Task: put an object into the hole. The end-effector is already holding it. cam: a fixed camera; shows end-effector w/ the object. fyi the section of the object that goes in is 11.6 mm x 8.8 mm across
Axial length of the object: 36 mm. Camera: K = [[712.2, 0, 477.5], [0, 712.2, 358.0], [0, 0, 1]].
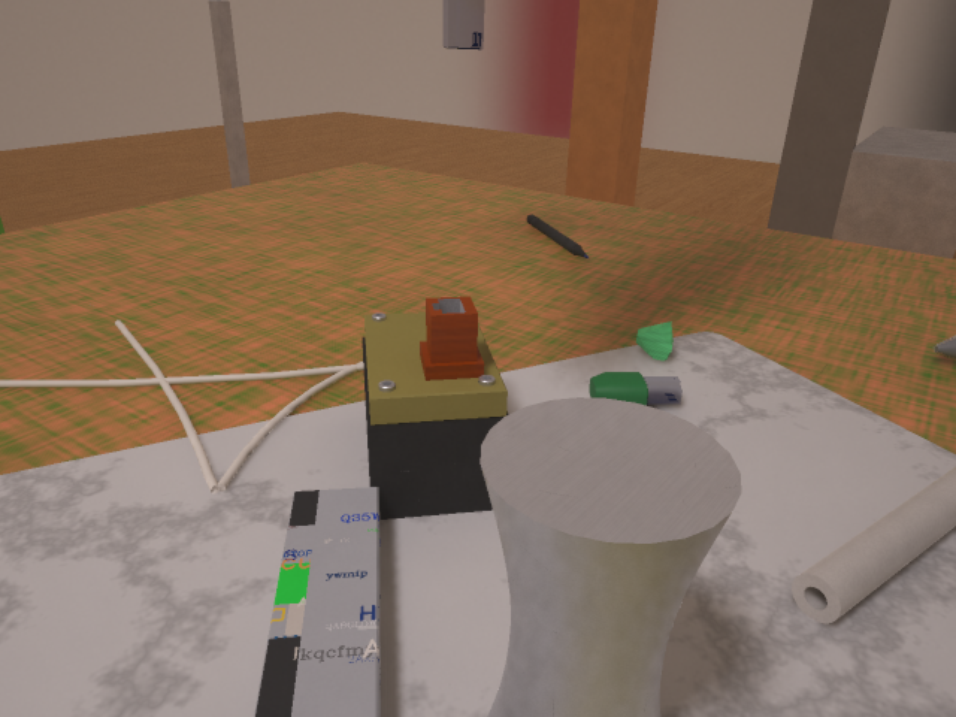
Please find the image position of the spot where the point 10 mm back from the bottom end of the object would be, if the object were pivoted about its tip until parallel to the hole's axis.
(465, 7)
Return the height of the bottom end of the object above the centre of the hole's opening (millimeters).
73.7 mm
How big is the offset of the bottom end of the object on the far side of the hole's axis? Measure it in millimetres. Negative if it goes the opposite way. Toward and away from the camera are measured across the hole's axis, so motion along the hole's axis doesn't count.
1.1
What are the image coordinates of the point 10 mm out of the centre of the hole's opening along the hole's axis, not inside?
(451, 275)
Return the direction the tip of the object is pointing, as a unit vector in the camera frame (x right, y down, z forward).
[-0.02, 0.90, 0.44]
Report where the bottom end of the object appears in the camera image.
(464, 48)
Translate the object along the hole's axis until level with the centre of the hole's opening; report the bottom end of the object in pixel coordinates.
(461, 304)
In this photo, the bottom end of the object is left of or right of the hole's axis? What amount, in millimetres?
Right, 3.1 mm
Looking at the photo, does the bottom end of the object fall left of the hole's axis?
No
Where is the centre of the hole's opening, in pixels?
(451, 305)
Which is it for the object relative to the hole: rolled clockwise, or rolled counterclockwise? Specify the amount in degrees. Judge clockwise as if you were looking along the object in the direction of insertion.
Counterclockwise, 8°
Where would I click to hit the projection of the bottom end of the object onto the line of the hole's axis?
(453, 48)
